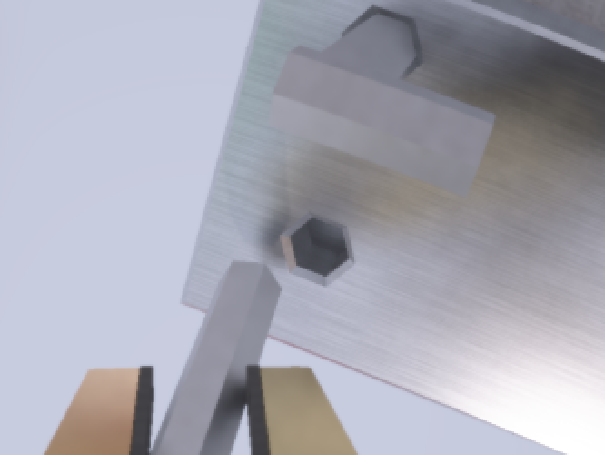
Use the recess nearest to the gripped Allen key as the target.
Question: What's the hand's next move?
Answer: Swing the gripped Allen key's back end 5° to the left and 10° toward the top of the picture, pivoting on its leading end. Twist it 15° clockwise, as seen from its back end. Move the gripped Allen key 8.2 mm to the right and 3.2 mm toward the top of the picture. Then guide it straight in.
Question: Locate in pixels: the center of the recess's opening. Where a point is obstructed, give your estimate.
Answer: [317, 249]
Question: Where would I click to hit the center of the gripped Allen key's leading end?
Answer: [250, 283]
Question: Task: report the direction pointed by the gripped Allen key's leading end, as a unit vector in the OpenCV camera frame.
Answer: [0.22, -0.62, 0.75]
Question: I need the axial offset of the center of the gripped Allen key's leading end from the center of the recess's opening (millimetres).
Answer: 9.2 mm
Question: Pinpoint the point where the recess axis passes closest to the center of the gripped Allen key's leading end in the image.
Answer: [303, 271]
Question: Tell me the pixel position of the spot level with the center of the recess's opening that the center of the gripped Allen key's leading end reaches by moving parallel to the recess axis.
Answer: [266, 262]
